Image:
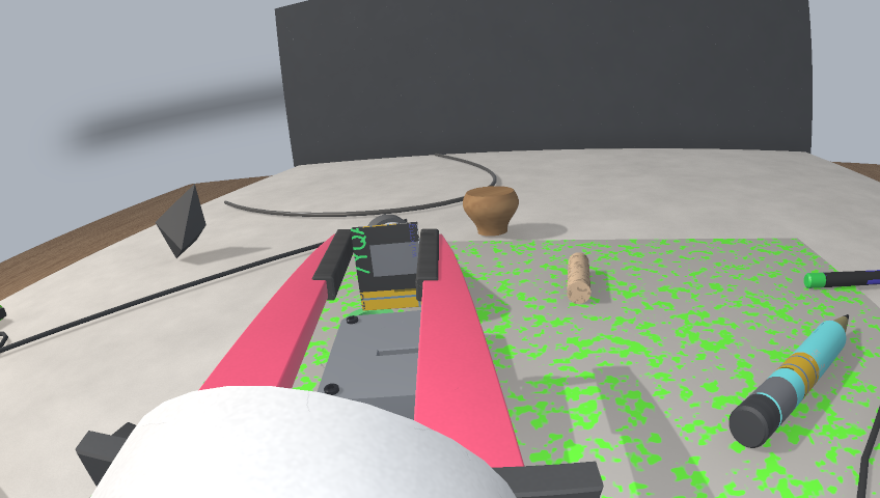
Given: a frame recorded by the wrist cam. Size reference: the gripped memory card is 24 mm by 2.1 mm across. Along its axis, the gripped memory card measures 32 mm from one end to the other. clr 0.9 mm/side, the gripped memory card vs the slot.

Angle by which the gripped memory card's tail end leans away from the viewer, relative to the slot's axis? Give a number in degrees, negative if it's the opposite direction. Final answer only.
2
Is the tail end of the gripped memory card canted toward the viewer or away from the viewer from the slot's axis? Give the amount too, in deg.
2 degrees away
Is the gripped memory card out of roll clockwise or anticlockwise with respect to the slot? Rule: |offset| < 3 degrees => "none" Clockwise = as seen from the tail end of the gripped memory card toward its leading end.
none
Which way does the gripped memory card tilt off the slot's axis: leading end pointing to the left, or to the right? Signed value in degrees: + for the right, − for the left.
-1
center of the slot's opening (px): [410, 350]
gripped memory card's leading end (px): [394, 307]
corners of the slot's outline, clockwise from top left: [378, 350], [443, 344], [444, 349], [377, 355]
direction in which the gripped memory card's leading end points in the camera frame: [0.09, 0.96, 0.28]
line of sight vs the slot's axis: 60 degrees
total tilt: 3 degrees
